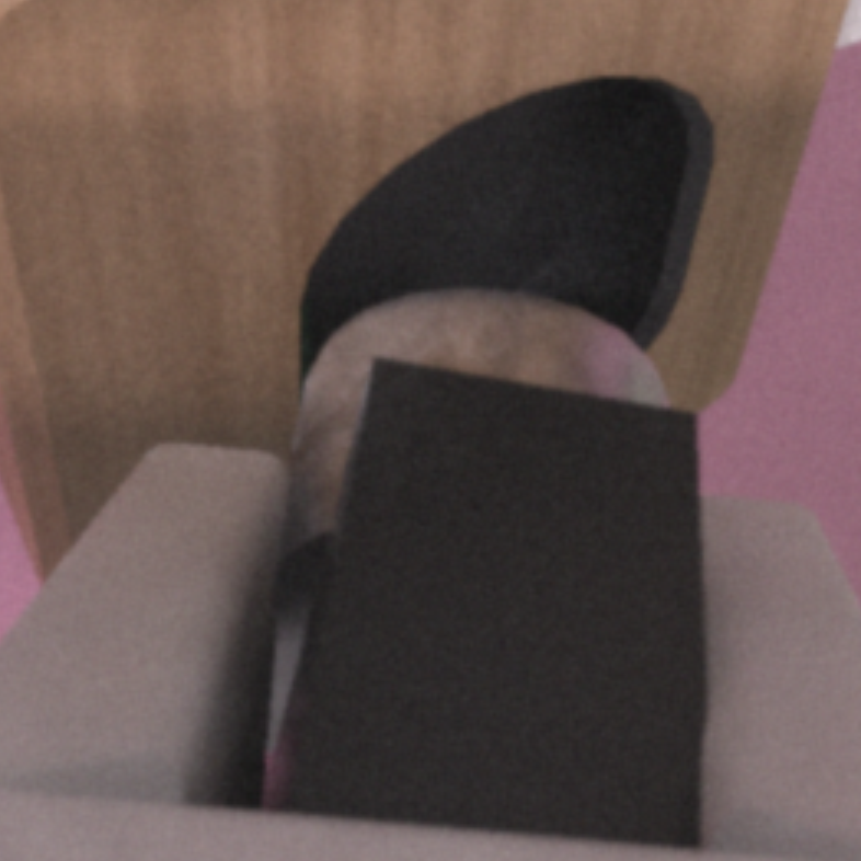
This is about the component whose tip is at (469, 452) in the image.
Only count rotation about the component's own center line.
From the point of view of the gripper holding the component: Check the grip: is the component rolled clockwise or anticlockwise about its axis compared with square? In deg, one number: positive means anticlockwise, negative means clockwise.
-8
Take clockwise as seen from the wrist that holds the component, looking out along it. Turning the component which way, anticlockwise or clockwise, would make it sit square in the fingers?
anticlockwise
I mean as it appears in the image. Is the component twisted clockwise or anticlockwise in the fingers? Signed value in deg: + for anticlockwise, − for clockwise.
-8
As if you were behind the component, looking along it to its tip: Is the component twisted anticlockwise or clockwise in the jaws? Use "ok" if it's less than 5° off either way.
clockwise
